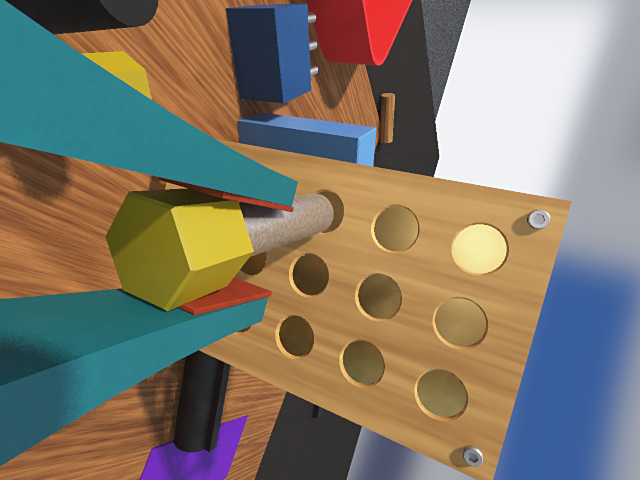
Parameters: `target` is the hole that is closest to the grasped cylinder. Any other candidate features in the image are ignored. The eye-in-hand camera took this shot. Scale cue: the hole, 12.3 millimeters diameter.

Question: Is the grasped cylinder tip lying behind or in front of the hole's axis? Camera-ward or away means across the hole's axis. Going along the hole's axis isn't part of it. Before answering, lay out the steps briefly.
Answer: Leading end at (315, 213), hole at (323, 211)
Gap along the axis ≈ 3.1 mm
Pushed straight in, it lands at (319, 214)
Its miss has a component of 2.6 px away from the viewer
Scale that way ≈ 3.13 px/mm
Offset = 2.6 / 3.13 = 0.8 mm
Answer: behind
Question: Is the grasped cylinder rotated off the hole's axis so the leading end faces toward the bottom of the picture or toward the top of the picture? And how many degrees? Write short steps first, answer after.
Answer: Leading end at (315, 213)
50 mm back along its center line: (178, 244)
If it were straight, that would be at (183, 188)
The difference has a component of 56.4 px toward the bottom of the picture
At about 6.26 px/mm, that's 56.4 / 6.26 = 9.0 mm
Its rear end leans asin(9.0 / 50) = 10° that way, so its leading end points toward the top of the picture
Answer: up, 10°
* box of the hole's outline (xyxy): [304, 190, 342, 232]
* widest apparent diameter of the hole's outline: 42 px
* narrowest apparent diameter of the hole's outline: 38 px
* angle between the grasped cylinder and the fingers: 11°
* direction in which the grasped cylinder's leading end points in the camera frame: [0.41, -0.16, 0.90]
